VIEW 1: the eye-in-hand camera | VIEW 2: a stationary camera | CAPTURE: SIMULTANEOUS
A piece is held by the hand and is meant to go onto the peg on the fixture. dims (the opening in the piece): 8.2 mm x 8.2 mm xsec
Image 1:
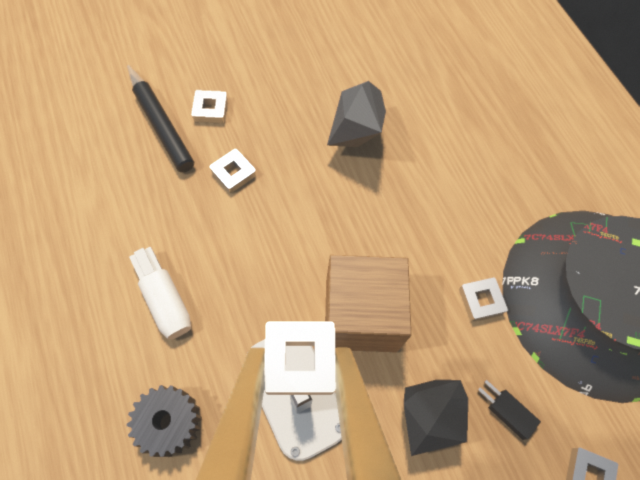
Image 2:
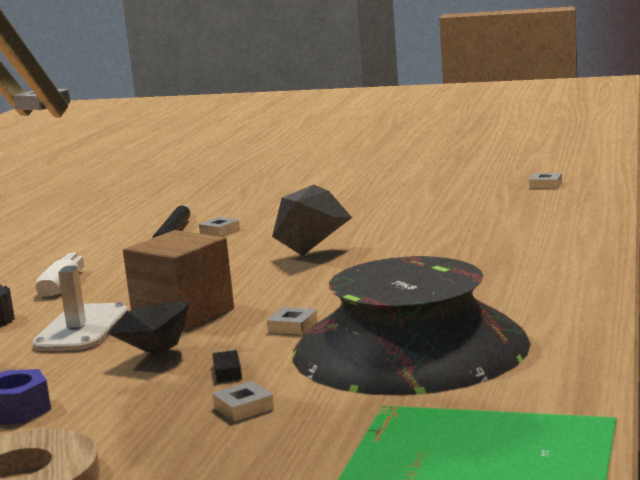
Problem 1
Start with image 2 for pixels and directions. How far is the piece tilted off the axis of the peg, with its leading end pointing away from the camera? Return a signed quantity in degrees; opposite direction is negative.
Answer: 0
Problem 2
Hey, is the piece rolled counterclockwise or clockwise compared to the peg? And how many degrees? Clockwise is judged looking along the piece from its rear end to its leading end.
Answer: clockwise, 26 degrees
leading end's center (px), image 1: x=300, y=360
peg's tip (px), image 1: x=300, y=395
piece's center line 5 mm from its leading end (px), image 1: x=300, y=357
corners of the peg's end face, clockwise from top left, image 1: x=292, y=392, x=303, y=386, x=308, y=398, x=297, y=403
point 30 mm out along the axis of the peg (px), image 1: x=300, y=385
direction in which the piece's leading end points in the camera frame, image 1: [-0.04, 0.40, 0.92]
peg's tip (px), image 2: x=67, y=267
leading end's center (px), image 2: x=43, y=106
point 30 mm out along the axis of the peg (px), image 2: x=58, y=207
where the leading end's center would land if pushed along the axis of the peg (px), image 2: x=67, y=267
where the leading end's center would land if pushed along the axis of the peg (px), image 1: x=300, y=395
